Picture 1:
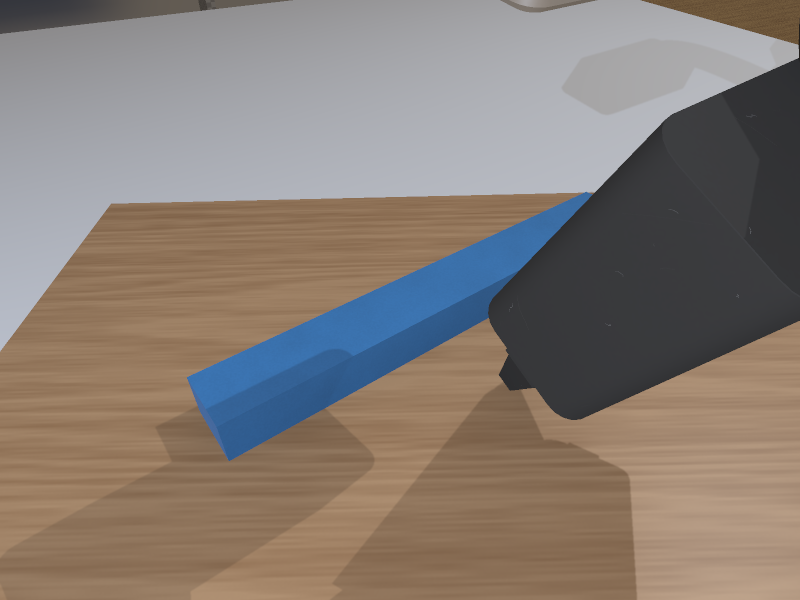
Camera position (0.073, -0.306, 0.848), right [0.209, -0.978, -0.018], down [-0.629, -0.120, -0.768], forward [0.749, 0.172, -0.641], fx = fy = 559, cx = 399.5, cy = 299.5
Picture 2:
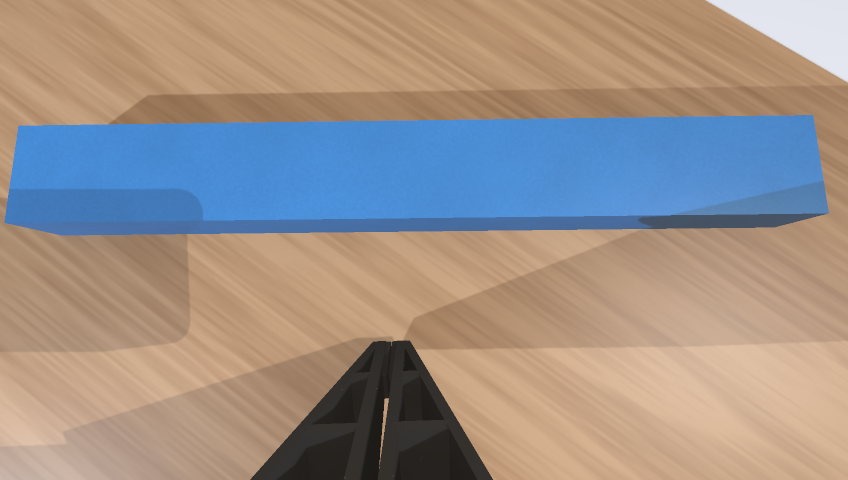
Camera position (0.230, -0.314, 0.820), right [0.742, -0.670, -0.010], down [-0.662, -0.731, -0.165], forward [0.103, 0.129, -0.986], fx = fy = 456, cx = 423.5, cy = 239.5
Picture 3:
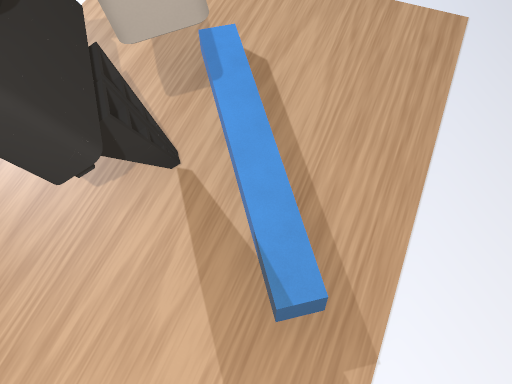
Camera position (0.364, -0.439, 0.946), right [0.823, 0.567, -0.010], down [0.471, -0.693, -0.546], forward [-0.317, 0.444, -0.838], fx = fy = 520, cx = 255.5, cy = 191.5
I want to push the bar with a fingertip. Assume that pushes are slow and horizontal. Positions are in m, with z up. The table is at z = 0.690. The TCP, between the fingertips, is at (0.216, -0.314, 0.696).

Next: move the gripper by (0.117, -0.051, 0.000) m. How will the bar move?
It slides along with almost no turn.
